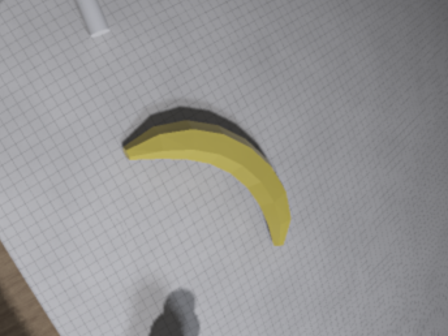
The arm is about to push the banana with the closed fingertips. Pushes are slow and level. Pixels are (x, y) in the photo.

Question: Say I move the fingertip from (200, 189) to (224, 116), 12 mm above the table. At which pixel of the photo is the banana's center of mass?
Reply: (232, 167)

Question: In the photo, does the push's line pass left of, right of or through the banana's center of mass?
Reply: Left of it

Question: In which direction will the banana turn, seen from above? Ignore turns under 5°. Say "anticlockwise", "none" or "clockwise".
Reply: clockwise
